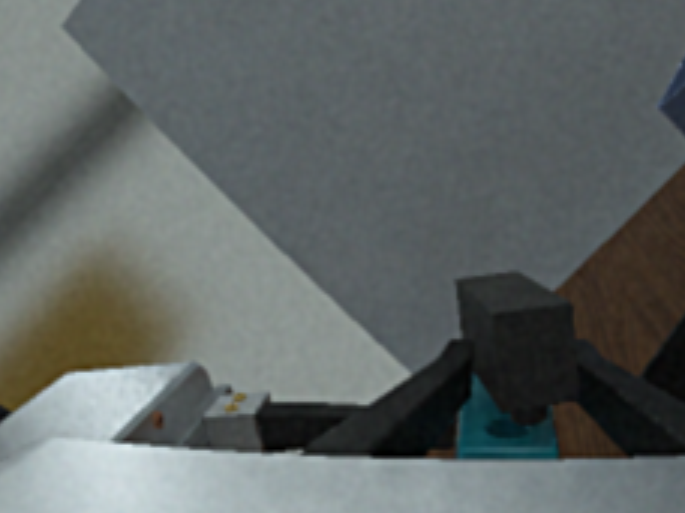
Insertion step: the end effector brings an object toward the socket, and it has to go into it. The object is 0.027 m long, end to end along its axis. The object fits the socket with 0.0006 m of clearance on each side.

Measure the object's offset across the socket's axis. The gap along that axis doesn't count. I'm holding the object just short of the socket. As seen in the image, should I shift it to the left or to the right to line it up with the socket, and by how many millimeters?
To the left, 2 mm
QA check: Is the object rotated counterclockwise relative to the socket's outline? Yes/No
Yes
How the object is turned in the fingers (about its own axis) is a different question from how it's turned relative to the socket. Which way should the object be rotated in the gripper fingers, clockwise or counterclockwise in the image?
Clockwise
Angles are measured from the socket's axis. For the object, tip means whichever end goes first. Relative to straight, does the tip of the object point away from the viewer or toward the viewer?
toward
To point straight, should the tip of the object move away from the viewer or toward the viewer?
away
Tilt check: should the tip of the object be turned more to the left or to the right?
left
